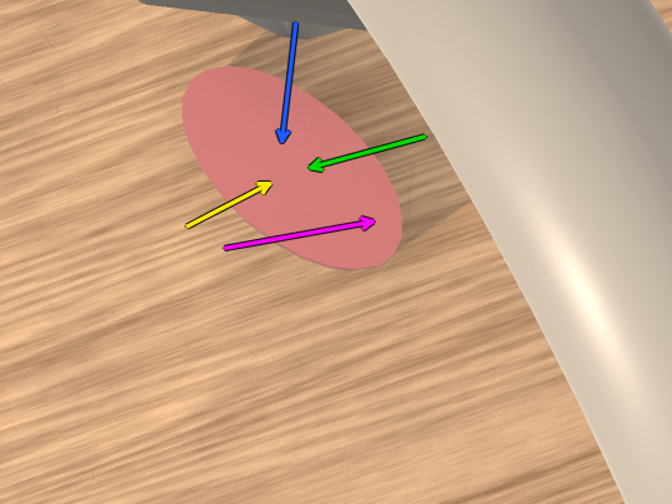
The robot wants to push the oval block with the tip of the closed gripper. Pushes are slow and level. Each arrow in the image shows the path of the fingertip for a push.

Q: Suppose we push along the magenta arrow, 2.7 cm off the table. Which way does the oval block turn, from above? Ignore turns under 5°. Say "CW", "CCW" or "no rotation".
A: CCW
